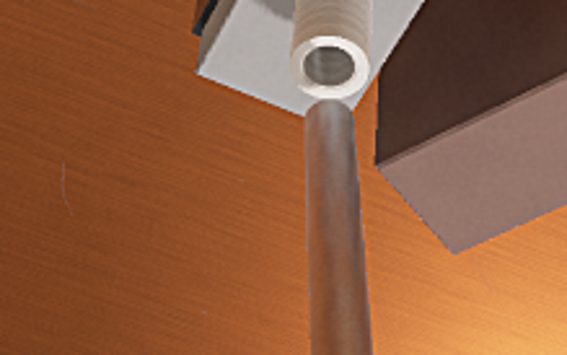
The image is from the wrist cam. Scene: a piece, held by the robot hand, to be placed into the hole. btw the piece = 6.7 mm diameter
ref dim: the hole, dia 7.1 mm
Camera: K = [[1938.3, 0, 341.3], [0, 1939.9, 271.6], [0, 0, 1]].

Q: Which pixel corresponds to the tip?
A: (329, 122)
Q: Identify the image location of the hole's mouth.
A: (329, 68)
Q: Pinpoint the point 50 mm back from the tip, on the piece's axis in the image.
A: (340, 319)
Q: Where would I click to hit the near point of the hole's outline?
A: (330, 47)
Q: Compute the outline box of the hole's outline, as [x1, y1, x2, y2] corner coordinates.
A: [302, 47, 355, 88]
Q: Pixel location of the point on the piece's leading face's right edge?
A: (354, 123)
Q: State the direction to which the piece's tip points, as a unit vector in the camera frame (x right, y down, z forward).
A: [-0.03, -0.49, 0.87]
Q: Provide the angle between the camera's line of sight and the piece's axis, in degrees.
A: 25°
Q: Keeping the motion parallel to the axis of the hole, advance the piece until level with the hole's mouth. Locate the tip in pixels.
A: (332, 74)
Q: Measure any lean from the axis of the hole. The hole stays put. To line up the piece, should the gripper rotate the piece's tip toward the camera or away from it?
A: Rotate the tip 15° toward the camera.
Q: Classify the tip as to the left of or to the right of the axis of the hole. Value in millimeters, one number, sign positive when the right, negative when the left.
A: +0.6
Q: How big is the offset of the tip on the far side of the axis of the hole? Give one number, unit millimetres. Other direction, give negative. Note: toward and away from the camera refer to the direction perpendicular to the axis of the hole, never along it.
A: +1.0
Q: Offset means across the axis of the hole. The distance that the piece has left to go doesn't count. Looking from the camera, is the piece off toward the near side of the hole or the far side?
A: Far side
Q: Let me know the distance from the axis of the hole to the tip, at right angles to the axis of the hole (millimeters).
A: 1.1 mm
